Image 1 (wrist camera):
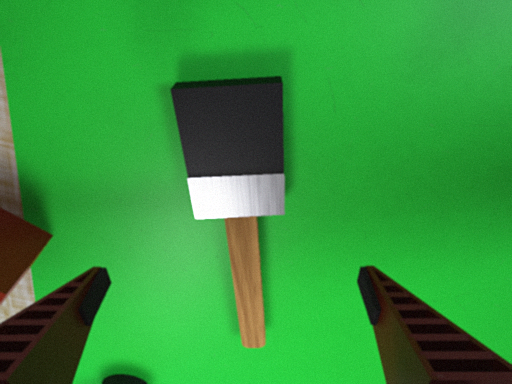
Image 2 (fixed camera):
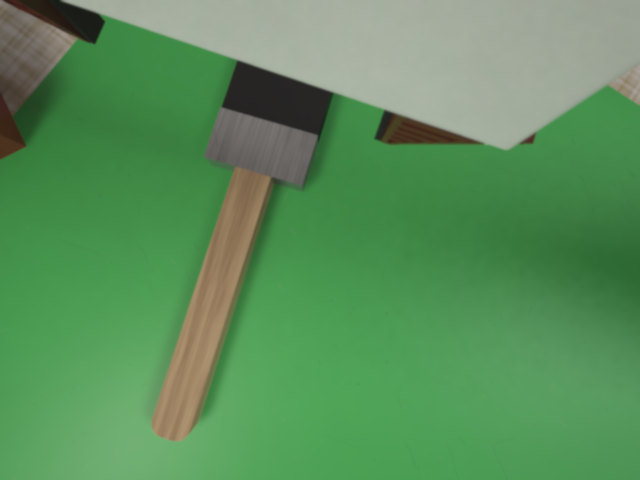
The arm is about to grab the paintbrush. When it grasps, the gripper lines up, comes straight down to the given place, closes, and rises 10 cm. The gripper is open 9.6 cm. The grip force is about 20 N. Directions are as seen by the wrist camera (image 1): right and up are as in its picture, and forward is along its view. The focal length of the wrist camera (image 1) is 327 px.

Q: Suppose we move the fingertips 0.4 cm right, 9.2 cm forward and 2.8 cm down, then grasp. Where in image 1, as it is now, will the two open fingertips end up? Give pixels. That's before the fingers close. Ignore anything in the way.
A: (177, 281) and (320, 280)

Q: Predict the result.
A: It's held firmly, and lifts cleanly.
